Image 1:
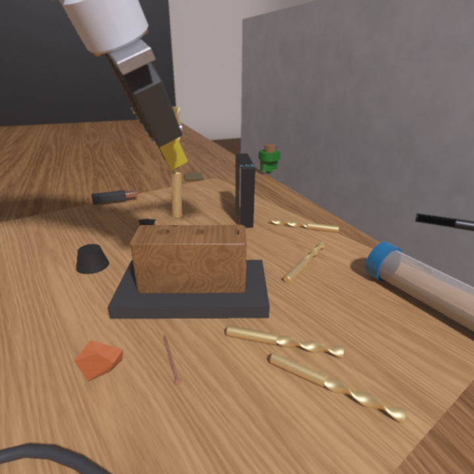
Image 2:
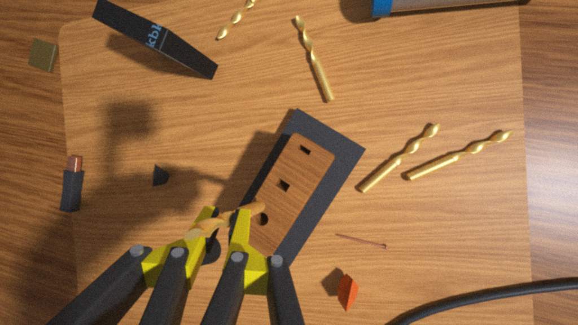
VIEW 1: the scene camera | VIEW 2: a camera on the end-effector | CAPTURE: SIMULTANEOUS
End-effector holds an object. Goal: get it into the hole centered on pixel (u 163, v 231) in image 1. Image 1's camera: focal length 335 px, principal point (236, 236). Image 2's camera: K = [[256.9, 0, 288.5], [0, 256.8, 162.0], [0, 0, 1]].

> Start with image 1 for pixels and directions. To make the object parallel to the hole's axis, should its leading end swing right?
Yes
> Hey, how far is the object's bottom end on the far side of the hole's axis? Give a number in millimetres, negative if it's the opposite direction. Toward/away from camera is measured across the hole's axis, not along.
2.0
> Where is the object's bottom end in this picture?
(177, 216)
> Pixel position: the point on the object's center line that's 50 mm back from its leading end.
(176, 154)
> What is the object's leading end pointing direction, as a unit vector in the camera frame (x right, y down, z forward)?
[-0.07, 0.90, 0.44]
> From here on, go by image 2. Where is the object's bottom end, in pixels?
(260, 206)
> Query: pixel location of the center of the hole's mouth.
(261, 219)
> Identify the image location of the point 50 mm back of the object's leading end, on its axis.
(229, 218)
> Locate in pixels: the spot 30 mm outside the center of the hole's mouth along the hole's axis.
(246, 231)
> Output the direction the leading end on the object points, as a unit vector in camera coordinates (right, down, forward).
[0.19, 0.04, 0.98]
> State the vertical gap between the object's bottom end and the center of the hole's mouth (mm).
11.4 mm
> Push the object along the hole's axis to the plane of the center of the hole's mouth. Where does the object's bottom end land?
(264, 202)
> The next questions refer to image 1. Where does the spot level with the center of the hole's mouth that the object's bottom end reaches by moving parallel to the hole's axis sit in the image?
(178, 229)
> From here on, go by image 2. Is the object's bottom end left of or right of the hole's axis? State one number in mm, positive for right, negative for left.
2.3
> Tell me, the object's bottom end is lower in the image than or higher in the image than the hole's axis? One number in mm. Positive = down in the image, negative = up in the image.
-12.0
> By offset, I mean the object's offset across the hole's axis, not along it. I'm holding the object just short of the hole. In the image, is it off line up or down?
up
